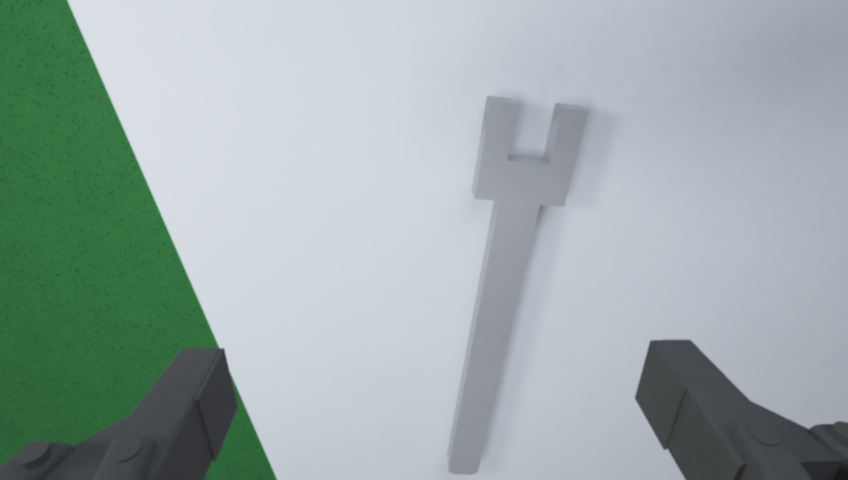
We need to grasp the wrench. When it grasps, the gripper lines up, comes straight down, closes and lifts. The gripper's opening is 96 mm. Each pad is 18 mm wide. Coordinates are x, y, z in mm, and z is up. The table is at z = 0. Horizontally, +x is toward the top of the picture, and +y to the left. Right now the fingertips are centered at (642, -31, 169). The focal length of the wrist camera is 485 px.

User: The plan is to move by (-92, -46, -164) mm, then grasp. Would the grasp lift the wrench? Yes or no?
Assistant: Yes
